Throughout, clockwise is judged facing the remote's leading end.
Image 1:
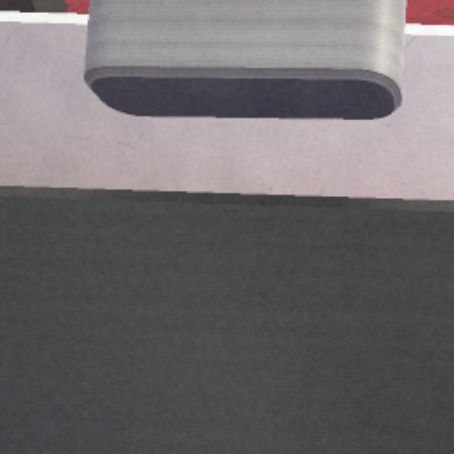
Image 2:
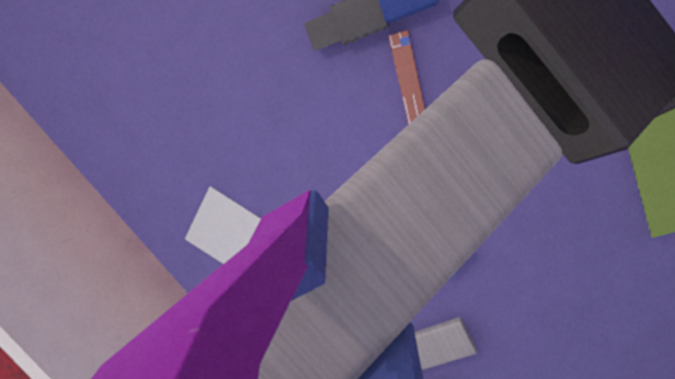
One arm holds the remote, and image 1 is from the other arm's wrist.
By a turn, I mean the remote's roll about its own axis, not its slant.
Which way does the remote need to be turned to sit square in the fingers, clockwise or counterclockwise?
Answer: Counterclockwise

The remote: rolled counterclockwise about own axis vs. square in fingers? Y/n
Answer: No
